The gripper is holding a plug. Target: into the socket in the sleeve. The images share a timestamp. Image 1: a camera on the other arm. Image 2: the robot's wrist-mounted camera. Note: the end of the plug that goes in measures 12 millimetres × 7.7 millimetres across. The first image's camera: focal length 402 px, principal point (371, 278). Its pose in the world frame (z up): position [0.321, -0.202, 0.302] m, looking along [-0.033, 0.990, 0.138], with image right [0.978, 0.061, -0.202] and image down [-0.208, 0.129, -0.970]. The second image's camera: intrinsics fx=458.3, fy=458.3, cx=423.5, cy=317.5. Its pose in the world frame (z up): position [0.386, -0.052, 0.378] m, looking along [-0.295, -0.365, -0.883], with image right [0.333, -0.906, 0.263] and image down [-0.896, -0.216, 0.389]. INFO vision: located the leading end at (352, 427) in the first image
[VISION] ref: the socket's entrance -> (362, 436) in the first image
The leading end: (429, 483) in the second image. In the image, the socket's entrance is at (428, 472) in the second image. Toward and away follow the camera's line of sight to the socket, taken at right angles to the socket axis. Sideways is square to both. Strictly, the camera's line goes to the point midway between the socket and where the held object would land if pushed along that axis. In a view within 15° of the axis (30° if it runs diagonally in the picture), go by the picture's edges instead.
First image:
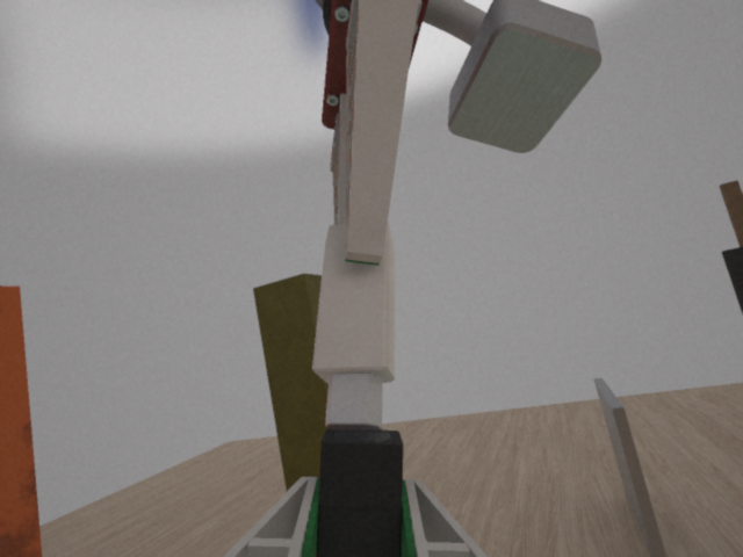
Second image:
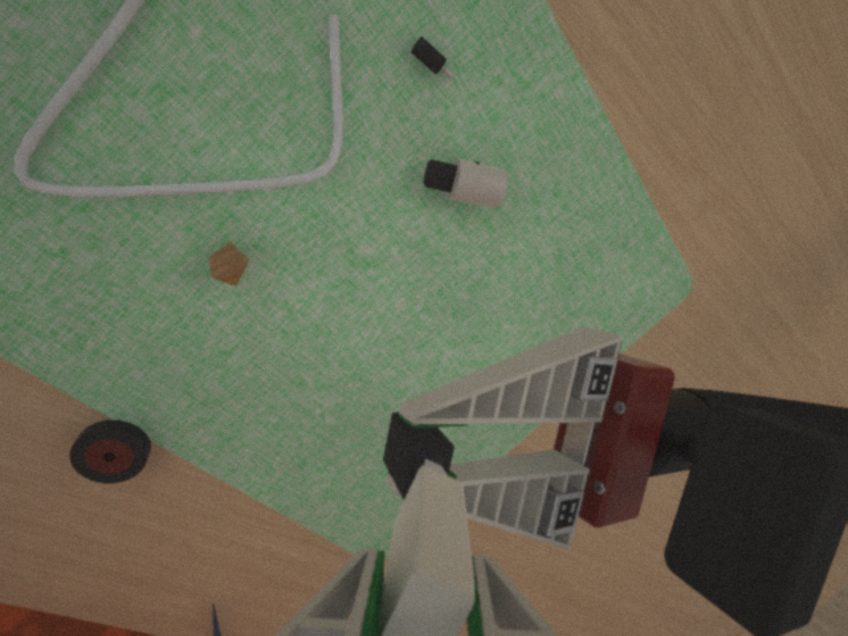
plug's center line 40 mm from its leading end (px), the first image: (359, 271)
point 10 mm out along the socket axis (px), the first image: (363, 389)
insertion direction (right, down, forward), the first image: [-0.03, 0.99, -0.14]
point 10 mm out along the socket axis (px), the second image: (441, 490)
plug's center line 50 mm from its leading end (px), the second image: (424, 616)
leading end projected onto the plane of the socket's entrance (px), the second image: (427, 479)
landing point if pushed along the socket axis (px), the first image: (351, 435)

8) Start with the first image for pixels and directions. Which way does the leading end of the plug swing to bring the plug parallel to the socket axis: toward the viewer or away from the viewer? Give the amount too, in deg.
away, 20.7°

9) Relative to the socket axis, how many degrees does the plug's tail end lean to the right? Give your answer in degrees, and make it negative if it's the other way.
0.7

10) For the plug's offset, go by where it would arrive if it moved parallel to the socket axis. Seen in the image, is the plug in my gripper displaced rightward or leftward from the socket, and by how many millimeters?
Leftward, 2 mm

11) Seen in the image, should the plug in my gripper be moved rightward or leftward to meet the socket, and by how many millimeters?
Rightward, 2 mm

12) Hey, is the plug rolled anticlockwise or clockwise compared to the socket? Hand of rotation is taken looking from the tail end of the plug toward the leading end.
clockwise

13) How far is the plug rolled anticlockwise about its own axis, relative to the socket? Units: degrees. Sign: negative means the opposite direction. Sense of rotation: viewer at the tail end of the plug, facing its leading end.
-13.4
